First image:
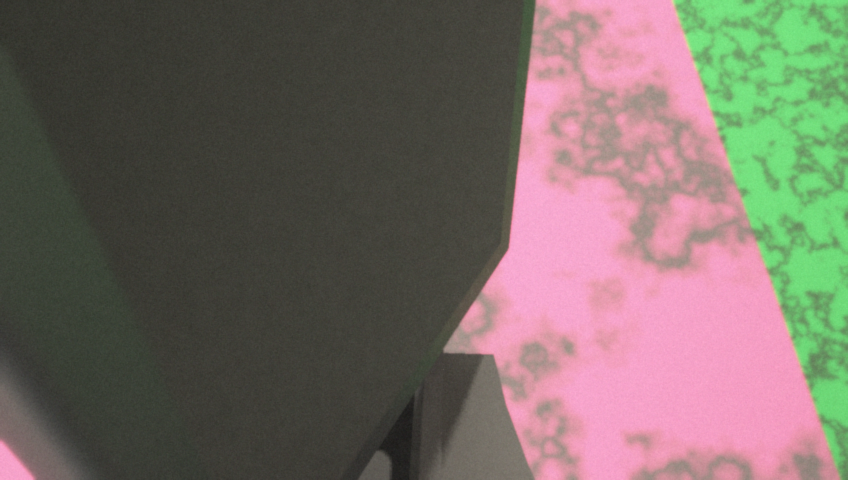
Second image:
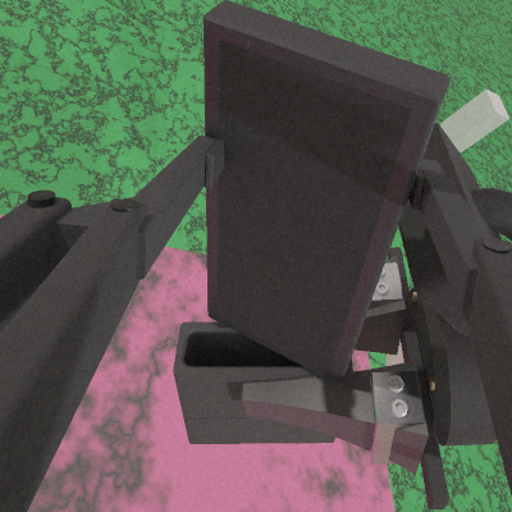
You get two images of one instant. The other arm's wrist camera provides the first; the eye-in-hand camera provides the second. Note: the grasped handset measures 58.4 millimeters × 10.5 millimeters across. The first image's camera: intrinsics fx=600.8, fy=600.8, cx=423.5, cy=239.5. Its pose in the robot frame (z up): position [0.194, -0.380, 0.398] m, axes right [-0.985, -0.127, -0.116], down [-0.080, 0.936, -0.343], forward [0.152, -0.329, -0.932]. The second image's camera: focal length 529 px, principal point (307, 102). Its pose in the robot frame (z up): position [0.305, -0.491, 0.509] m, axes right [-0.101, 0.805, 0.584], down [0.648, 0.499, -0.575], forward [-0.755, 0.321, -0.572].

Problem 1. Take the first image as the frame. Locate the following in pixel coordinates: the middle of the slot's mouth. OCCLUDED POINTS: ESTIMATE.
(360, 365)

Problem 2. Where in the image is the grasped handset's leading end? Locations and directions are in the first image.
(373, 382)

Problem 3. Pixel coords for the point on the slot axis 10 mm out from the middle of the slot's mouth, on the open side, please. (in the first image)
(354, 307)

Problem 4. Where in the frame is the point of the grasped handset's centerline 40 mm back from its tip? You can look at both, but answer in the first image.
(337, 46)

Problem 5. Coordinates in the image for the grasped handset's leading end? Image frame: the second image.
(276, 338)

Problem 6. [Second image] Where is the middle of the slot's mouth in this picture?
(264, 347)

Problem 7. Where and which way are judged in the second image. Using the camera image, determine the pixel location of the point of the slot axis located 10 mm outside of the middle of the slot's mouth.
(265, 334)

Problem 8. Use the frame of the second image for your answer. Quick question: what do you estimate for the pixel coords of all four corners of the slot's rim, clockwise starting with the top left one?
(188, 330), (341, 330), (343, 365), (182, 365)

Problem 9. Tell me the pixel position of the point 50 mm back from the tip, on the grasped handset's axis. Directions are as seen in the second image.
(288, 266)

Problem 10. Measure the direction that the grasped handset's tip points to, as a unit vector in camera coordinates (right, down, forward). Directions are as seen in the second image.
[-0.11, 0.76, 0.63]

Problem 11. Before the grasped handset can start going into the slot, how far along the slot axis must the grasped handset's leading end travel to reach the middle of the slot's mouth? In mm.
2.6 mm

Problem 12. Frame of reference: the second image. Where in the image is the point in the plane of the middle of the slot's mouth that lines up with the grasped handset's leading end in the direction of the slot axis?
(276, 341)

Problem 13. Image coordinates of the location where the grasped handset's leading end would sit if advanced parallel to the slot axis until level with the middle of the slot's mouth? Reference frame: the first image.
(374, 396)

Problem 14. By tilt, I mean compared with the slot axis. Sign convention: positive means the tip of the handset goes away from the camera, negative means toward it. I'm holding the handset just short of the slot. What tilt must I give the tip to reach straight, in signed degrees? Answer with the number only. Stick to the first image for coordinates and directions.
-3

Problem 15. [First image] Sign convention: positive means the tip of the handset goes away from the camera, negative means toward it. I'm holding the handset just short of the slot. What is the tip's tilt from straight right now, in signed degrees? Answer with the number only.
3

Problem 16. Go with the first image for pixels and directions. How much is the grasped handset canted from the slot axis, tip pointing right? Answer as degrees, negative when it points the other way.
1

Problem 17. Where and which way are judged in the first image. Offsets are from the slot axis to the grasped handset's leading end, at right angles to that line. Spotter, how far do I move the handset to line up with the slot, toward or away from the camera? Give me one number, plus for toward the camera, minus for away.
-5.0 mm

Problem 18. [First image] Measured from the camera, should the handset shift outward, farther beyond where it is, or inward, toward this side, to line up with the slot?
Outward

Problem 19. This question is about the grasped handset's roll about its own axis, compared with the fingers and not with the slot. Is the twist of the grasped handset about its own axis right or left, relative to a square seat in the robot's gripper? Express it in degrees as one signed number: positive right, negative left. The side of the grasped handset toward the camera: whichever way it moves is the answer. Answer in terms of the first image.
-20

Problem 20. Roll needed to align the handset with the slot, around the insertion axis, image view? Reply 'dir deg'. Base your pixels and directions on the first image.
ccw 26
